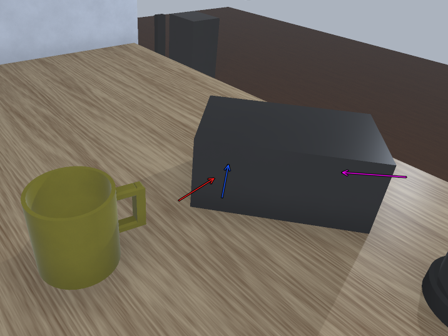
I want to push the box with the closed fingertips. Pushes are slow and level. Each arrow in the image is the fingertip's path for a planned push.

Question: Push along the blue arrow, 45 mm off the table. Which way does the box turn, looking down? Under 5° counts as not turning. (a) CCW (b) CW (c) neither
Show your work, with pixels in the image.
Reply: The push goes from (222, 197) to (228, 165).
In the image, it goes mostly up.
The center of mass is at (283, 158).
The push's line passes left of the center of mass.
Pushing up, left of the center of mass, turns it clockwise.
Answer: b
